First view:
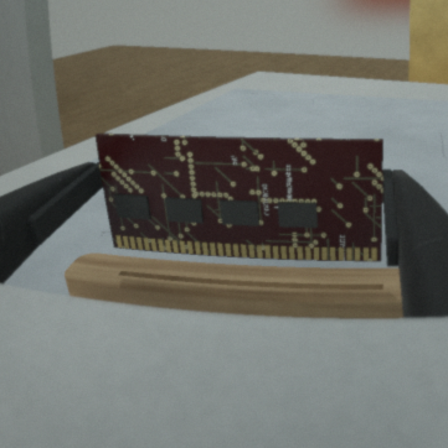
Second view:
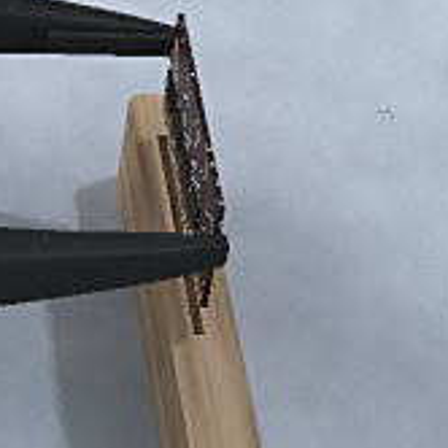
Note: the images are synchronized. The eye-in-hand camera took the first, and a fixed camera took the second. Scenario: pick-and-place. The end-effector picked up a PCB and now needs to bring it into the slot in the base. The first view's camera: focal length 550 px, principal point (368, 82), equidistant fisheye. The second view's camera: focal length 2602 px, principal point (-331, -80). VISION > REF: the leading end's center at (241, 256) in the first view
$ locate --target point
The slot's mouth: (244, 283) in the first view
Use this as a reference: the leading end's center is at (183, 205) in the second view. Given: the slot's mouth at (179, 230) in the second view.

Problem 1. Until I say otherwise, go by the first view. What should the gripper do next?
It's lined up and straight, so push it straight in.
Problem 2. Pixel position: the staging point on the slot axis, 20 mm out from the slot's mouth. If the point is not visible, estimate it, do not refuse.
(237, 214)
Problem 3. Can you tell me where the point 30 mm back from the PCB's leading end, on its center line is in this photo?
(231, 144)
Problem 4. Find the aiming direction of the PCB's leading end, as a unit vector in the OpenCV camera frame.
[0.00, 0.97, 0.22]
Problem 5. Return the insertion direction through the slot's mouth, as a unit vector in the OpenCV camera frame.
[0.00, 0.98, 0.22]
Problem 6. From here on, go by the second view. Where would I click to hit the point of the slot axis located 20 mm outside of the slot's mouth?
(190, 168)
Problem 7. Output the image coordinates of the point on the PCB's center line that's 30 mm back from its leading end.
(199, 111)
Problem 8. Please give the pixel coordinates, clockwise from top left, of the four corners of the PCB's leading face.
(163, 114), (169, 114), (206, 303), (199, 303)
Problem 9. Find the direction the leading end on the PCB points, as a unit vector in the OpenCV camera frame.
[-0.01, 0.80, 0.60]
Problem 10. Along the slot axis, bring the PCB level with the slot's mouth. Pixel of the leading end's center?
(179, 229)
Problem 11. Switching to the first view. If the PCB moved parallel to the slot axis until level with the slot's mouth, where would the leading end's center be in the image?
(244, 283)
